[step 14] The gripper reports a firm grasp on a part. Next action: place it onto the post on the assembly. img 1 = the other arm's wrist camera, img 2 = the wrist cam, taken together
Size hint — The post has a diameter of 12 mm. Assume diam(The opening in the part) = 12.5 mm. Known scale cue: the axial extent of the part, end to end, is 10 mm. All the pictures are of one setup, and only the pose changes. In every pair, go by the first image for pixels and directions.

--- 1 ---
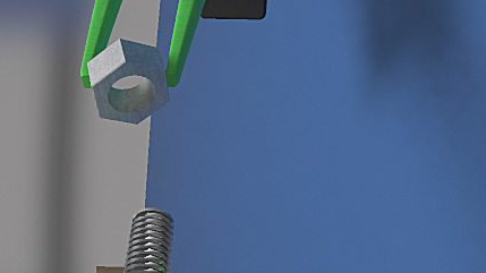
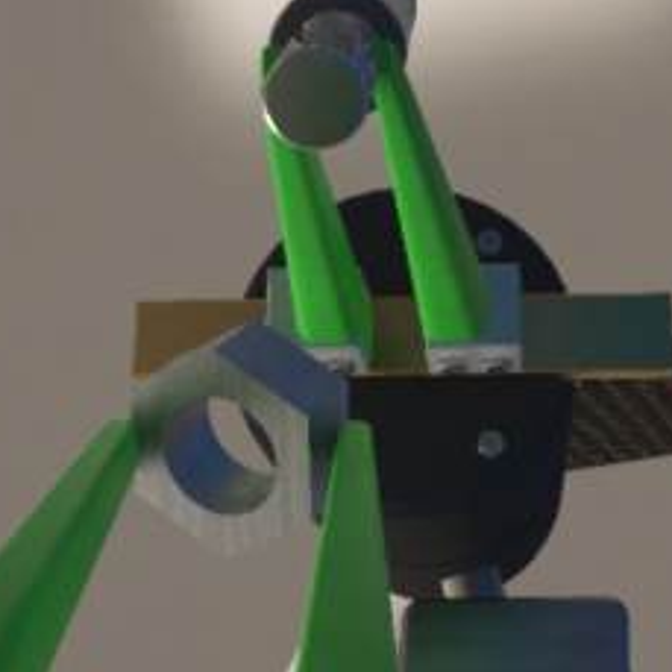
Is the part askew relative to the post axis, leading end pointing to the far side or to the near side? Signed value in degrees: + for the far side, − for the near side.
-4
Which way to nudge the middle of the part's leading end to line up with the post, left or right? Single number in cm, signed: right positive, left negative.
+1.20
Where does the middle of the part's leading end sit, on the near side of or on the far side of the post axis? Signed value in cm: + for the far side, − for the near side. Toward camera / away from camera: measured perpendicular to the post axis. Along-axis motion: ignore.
-2.77
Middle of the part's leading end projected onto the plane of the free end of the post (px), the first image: (120, 143)
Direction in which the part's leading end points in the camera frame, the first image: [0.26, 0.77, -0.58]
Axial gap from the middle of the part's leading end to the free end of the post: 1.77 cm

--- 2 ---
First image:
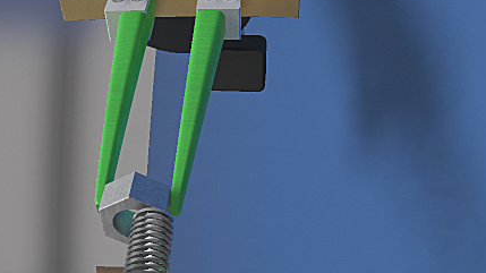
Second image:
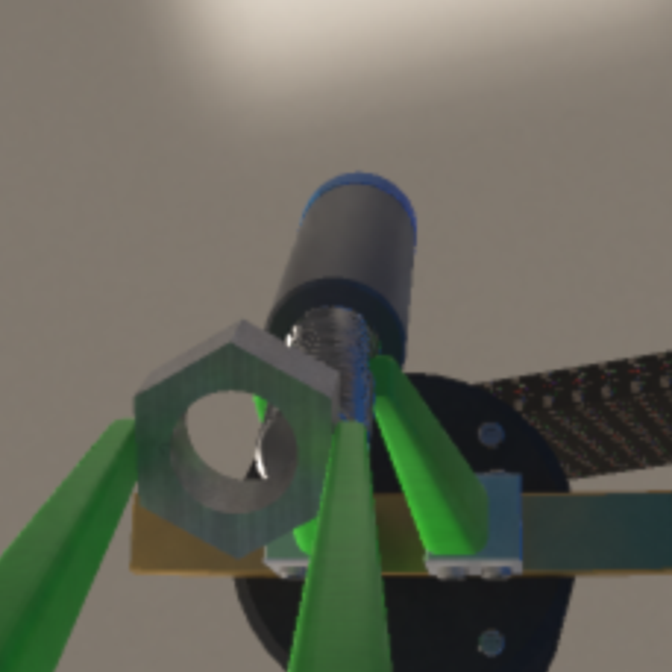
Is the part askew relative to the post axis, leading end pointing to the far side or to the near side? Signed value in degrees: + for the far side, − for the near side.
-6
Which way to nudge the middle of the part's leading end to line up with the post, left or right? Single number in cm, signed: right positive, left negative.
+0.53
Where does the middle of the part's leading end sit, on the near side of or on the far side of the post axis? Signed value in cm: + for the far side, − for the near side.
+0.56
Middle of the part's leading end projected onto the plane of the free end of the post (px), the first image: (133, 228)
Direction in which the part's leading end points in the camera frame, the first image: [-0.08, 0.73, -0.68]
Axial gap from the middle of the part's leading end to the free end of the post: 0.13 cm

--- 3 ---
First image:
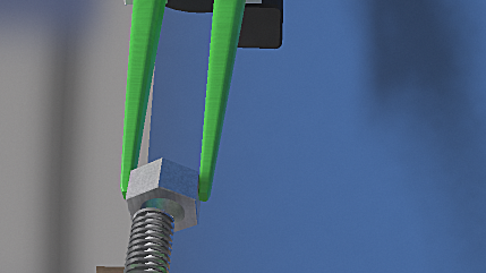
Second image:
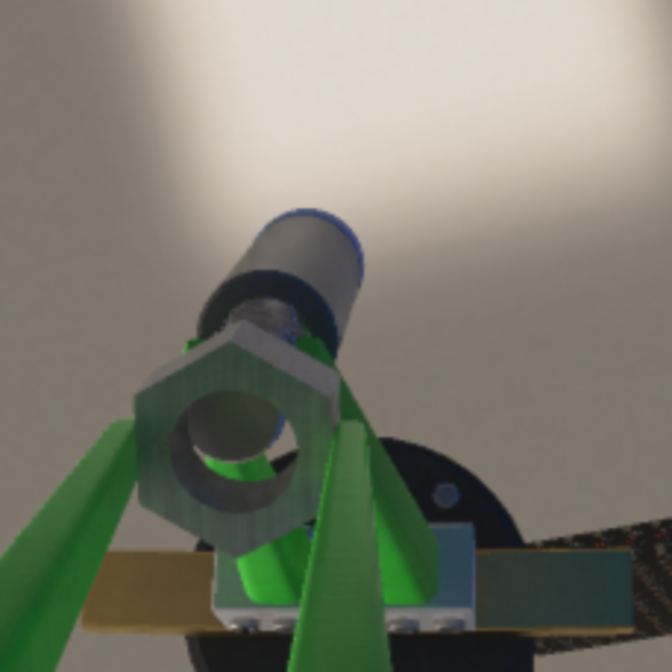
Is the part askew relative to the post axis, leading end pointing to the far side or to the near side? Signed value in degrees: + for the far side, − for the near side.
0
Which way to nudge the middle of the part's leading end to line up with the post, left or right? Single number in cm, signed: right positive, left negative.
-0.20
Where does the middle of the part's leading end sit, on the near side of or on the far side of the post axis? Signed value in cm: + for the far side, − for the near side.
-0.11
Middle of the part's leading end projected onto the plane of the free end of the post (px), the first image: (161, 218)
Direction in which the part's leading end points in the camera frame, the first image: [-0.06, 0.80, -0.60]
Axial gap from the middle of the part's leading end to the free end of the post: 0.22 cm

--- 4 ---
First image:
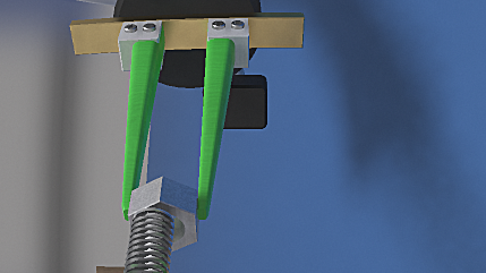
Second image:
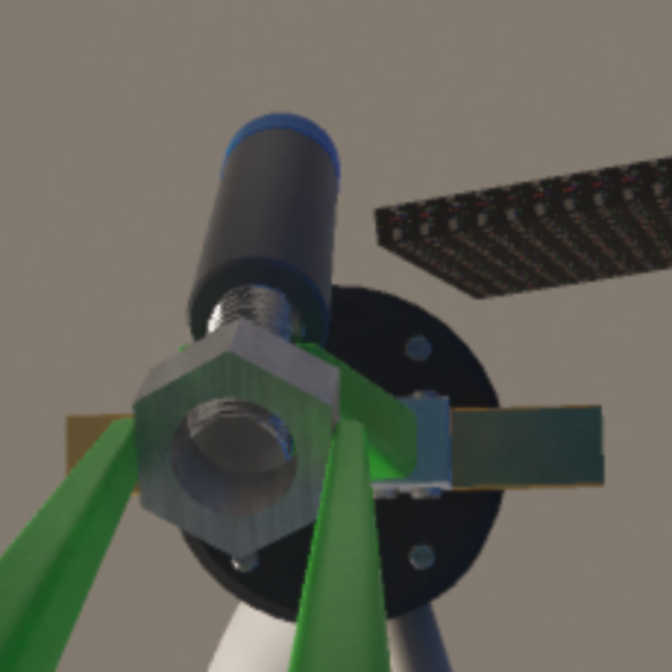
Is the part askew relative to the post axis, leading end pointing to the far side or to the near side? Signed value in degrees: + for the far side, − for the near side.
-8
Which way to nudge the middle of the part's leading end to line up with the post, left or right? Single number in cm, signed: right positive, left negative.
-0.30
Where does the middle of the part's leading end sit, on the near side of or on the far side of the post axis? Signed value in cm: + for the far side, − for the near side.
+0.60
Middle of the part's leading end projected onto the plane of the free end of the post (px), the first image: (162, 233)
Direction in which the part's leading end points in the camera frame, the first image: [-0.02, 0.71, -0.70]
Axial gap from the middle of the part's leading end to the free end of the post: 0.16 cm

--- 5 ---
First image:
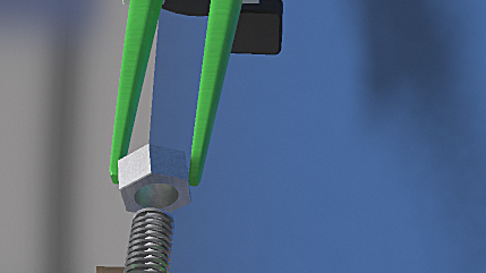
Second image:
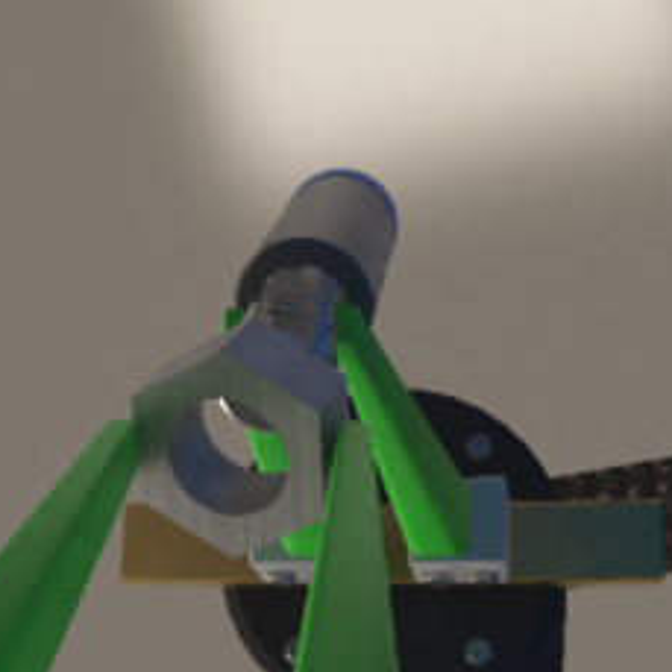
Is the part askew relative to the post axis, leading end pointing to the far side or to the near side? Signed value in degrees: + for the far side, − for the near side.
+3
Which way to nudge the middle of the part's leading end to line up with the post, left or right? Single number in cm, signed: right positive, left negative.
+0.03
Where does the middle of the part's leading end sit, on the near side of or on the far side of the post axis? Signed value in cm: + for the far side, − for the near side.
-0.15
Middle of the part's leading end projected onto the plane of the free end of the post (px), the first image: (153, 216)
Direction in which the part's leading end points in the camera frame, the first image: [0.13, 0.84, -0.53]
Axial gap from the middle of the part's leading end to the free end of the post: 0.70 cm

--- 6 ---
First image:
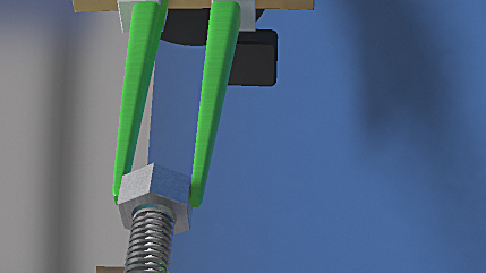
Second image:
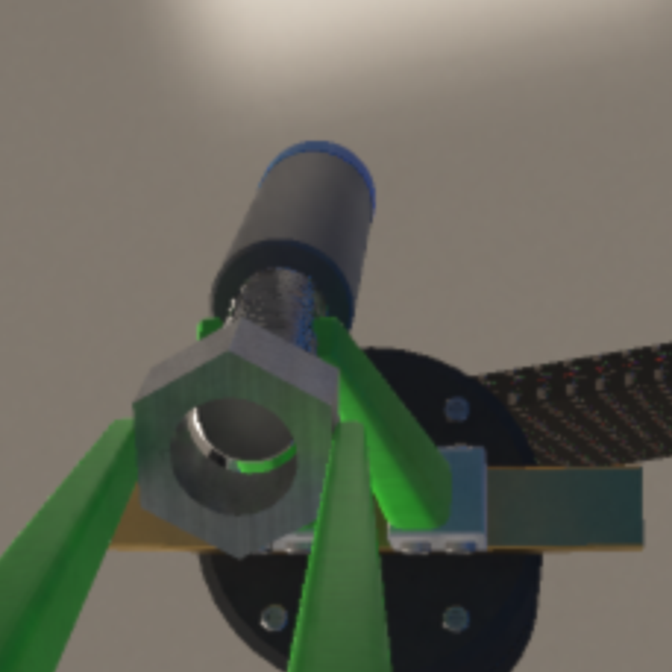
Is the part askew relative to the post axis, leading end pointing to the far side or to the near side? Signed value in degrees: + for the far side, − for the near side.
-1
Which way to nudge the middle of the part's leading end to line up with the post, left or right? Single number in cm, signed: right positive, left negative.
+0.01
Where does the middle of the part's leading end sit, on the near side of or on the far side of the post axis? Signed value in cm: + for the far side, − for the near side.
-0.02
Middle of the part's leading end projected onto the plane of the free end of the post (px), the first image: (153, 219)
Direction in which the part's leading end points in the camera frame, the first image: [-0.06, 0.79, -0.61]
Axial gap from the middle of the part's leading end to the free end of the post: 0.06 cm
